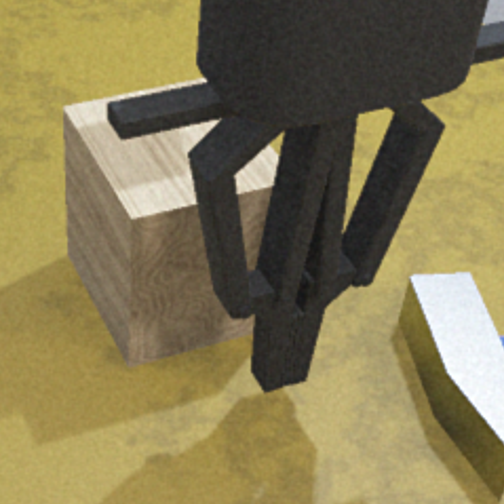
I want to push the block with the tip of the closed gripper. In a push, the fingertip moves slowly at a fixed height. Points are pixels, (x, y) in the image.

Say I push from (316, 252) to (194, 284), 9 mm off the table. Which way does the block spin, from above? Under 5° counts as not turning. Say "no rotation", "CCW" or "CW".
CW
